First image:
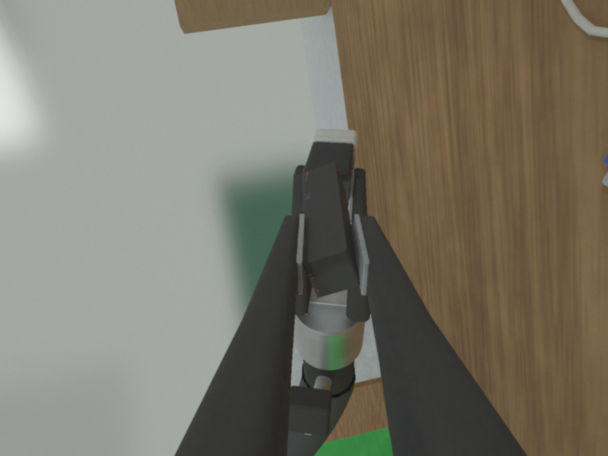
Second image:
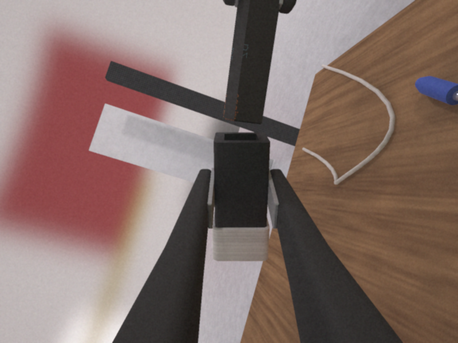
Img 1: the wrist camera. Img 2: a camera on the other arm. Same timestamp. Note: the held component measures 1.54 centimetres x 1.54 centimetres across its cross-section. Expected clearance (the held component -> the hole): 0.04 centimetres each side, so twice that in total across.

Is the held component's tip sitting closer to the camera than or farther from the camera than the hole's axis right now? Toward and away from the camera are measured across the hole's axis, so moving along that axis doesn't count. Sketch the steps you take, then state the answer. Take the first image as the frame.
The first image: tip at [325, 179], hole at [325, 194]
The second image: tip at [241, 121], hole at [240, 136]
Let g be the gap along the axis, d the offset away from the first image's camera, and s the offset to the right in the first image
s ≈ -1.5 mm
In the first image it looks -7.9 mm out along the axis: 0.51 g + 0.86 d + 0.01 s = -7.9
In the second image it looks 7.9 mm out along the axis: 0.98 g - 0.19 d - 0.03 s = 7.9
Solving: g = 5.6 mm, d = -12.5 mm
Answer: closer
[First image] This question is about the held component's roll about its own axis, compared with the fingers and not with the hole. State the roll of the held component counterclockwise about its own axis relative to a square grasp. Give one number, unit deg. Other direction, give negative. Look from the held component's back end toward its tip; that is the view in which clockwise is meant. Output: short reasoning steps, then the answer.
Across its tip, its midline runs from [313, 183] to [338, 174]
Square in the fingers, that would run from [312, 179] to [339, 179]
So it's rolled about 21° counterclockwise
Answer: 21
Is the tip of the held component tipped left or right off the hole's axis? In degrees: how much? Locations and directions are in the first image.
left, 6°
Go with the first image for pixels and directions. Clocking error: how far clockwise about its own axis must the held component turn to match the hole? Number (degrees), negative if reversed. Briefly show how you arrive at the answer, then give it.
Across its tip, its midline runs from [313, 183] to [338, 174]
Matched to the hole, that would run from [312, 179] to [339, 179]
So it's rolled about 21° counterclockwise
Answer: 21
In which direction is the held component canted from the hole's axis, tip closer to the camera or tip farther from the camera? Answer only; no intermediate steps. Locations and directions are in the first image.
farther
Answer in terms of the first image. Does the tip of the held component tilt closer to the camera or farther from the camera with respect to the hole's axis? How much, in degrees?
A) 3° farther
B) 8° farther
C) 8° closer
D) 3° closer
B
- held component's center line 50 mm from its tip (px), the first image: [328, 223]
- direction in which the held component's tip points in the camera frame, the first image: [0.03, -0.47, 0.88]
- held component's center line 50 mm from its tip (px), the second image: [256, 19]
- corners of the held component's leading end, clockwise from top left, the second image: [224, 119], [248, 122], [259, 124], [234, 121]
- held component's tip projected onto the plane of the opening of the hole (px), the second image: [241, 132]
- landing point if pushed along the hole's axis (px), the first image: [327, 174]
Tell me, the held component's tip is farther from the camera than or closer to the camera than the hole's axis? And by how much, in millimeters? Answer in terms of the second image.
farther, 12.5 mm
